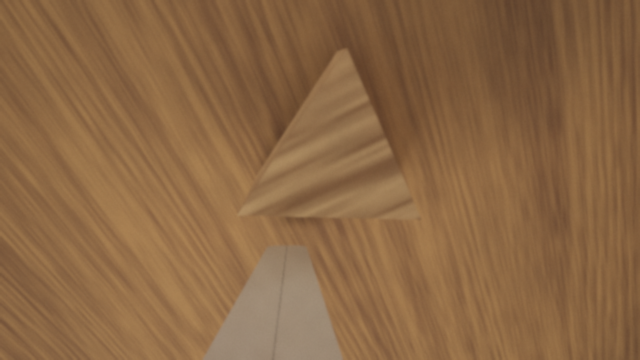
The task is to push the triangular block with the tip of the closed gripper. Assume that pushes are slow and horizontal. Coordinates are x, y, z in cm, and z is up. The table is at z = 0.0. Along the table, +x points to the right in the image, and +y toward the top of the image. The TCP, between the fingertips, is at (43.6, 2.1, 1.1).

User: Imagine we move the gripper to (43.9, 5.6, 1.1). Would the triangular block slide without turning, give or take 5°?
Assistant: No

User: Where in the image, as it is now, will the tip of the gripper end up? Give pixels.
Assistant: (292, 161)

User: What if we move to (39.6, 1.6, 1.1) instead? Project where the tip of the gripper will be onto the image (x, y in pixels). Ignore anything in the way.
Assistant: (178, 263)
